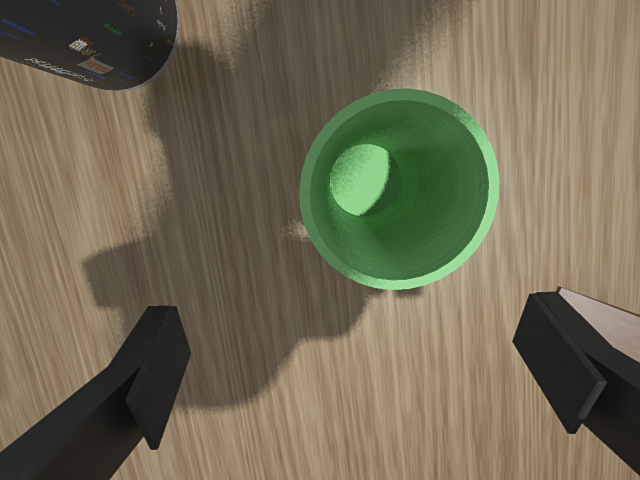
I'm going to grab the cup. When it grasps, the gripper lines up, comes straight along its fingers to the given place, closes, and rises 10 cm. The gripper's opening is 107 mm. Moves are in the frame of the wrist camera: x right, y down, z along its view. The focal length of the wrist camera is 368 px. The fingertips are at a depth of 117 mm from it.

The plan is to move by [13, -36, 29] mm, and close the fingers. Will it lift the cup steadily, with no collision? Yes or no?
Yes

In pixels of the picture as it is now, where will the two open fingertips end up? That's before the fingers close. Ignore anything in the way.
[243, 220] and [511, 211]

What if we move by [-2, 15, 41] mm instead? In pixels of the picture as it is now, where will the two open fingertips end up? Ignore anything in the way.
[215, 341] and [463, 332]
